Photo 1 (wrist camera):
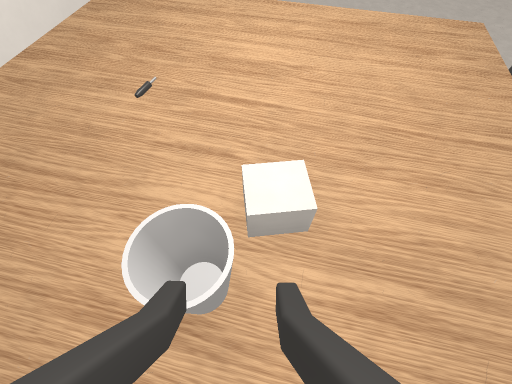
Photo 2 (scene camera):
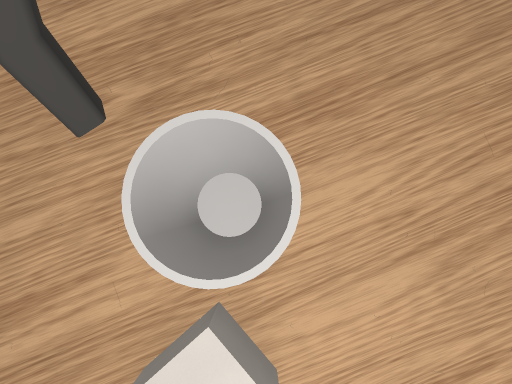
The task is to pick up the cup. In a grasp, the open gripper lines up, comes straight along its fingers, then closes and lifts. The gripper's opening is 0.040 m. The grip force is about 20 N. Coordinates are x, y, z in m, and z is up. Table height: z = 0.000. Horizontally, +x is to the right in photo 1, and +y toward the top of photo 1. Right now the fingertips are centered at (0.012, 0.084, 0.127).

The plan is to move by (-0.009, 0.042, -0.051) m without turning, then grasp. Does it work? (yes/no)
yes

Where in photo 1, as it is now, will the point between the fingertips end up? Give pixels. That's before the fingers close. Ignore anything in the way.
(226, 248)

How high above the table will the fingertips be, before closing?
0.076 m
